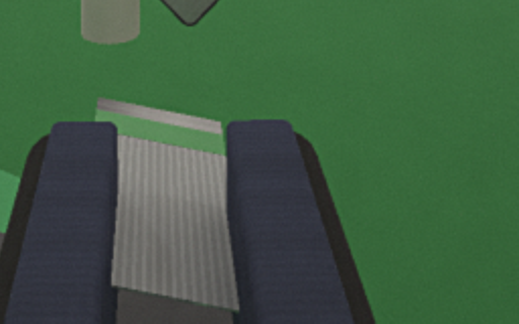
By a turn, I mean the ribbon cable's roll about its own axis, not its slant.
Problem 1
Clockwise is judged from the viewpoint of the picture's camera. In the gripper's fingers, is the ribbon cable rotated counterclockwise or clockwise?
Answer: clockwise
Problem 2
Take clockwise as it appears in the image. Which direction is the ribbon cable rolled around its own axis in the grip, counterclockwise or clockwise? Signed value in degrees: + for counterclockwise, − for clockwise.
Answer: -12.1
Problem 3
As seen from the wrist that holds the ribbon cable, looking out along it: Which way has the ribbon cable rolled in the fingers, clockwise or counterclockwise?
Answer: clockwise
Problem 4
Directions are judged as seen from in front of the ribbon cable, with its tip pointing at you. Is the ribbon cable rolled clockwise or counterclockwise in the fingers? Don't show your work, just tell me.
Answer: counterclockwise
